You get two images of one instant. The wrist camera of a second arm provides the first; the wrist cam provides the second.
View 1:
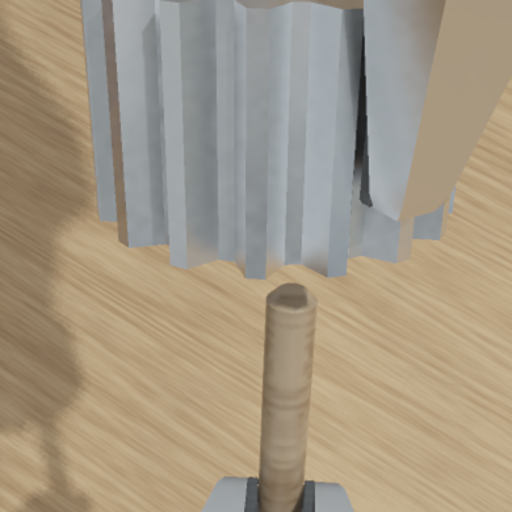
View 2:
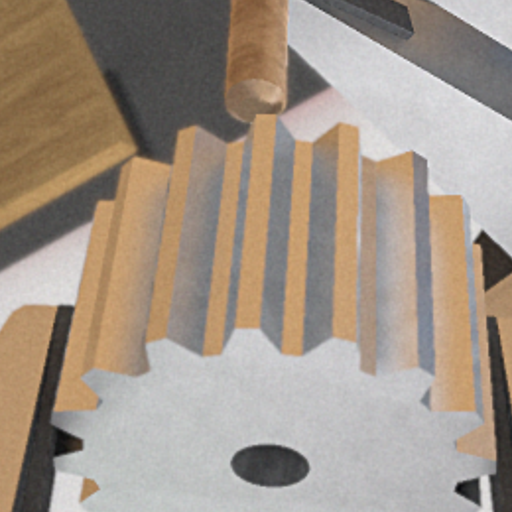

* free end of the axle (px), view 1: (292, 290)
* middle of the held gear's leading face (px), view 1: (275, 200)
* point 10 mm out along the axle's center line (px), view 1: (296, 214)
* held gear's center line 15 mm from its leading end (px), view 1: (278, 57)
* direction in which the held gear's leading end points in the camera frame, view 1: [-0.02, 0.87, 0.49]
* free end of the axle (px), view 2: (254, 110)
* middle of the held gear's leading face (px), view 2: (284, 254)
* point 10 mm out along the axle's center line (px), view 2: (251, 183)
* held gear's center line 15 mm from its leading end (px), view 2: (275, 385)
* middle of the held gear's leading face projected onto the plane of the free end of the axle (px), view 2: (286, 149)
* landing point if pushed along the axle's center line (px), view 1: (270, 314)
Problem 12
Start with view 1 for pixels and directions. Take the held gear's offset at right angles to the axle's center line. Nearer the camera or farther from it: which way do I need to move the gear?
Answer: Farther from it.
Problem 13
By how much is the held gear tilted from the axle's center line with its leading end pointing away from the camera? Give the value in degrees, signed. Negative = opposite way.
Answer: -2
